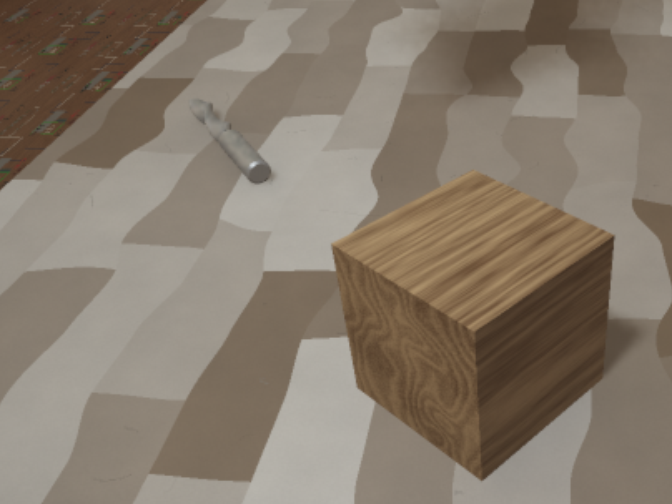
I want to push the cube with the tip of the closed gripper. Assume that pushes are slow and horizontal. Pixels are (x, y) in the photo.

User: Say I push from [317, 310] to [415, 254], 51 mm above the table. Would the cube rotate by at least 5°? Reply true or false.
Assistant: true
